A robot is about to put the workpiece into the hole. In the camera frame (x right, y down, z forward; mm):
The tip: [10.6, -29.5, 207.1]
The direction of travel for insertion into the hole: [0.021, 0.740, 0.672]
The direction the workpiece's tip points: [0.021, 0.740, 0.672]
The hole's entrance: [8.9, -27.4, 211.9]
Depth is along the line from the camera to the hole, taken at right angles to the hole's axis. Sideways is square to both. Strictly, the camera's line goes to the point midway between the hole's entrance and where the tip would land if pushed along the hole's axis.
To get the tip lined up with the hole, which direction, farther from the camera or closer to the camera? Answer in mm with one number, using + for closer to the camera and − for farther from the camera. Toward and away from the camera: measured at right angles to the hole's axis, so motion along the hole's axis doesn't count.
-2

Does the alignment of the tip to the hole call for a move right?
No

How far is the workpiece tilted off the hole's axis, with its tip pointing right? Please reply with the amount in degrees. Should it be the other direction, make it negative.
0.0
